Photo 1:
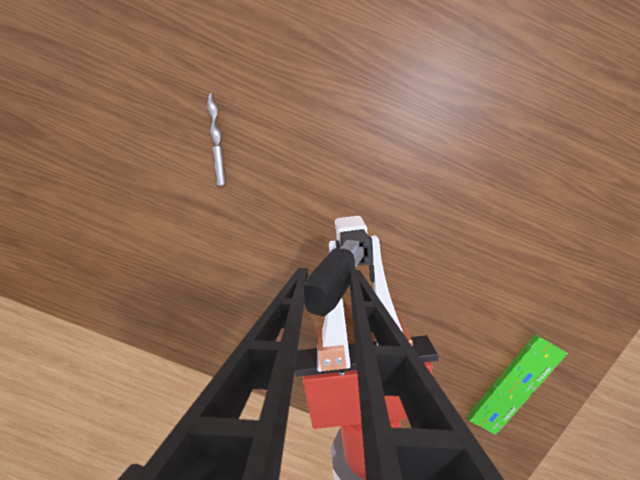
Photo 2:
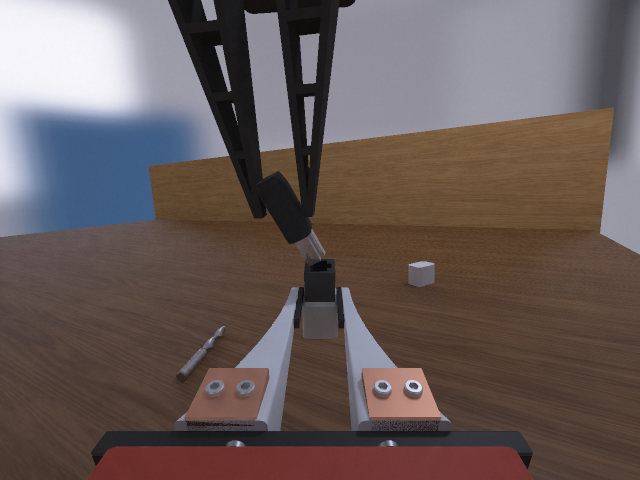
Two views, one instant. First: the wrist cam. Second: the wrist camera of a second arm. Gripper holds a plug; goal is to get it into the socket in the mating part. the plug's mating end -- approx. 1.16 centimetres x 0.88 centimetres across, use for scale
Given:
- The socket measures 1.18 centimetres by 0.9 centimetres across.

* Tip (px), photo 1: [353, 250]
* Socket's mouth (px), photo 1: [357, 253]
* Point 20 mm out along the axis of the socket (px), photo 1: [363, 271]
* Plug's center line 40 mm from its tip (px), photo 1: [321, 292]
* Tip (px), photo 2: [315, 258]
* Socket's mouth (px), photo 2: [319, 265]
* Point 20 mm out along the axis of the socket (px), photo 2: [319, 227]
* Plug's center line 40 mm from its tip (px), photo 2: [274, 189]
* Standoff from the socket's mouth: 2.2 mm
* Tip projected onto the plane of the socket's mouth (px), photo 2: [315, 262]
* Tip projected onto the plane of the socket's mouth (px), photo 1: [353, 248]
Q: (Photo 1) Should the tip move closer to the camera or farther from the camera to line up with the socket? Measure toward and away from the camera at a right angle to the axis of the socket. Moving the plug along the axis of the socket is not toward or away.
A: Farther
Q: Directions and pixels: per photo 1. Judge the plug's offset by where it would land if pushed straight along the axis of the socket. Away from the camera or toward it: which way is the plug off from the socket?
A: toward
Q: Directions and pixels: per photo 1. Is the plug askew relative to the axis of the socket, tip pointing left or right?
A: Right
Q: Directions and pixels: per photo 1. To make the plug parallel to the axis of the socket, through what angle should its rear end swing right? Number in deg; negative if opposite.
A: 27.2
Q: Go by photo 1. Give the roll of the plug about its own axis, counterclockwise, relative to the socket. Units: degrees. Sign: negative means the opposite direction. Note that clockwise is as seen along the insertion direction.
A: -0.9
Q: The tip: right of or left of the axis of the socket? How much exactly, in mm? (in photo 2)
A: Left, 2.0 mm
